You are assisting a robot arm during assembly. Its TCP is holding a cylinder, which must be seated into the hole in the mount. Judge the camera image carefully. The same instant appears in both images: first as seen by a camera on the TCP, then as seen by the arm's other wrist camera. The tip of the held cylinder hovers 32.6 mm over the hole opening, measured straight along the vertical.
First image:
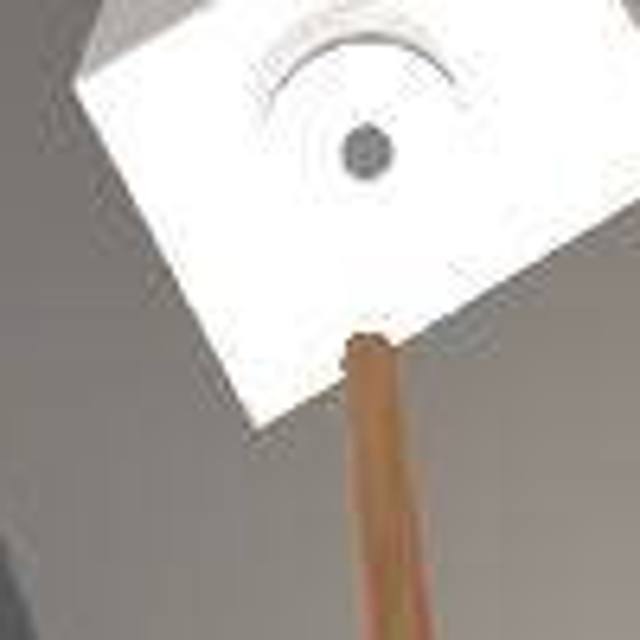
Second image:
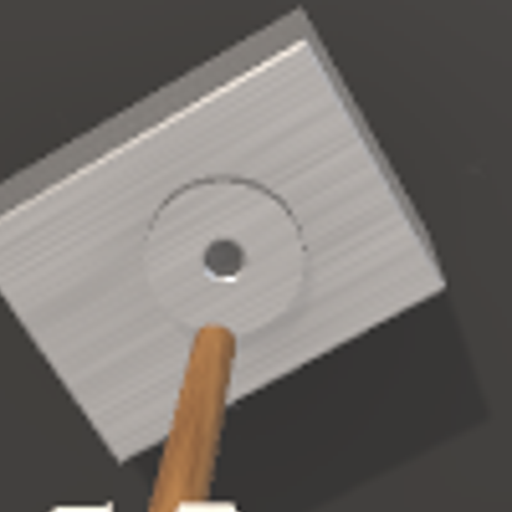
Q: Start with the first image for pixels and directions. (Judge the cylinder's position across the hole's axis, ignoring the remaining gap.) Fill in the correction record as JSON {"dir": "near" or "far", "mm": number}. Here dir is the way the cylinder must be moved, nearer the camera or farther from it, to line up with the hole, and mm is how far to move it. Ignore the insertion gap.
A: {"dir": "near", "mm": 1.7}
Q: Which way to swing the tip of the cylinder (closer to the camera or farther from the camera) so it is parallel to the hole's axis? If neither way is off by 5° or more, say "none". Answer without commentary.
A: none
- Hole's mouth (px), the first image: x=367, y=154
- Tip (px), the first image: x=369, y=359
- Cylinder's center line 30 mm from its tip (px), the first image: x=395, y=622
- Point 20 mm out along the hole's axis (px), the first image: x=367, y=256
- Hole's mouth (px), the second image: x=224, y=260
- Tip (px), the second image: x=214, y=344
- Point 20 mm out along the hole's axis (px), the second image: x=219, y=317
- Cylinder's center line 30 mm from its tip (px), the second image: x=185, y=475
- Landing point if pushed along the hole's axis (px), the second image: x=223, y=246
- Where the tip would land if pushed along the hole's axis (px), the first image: x=368, y=173
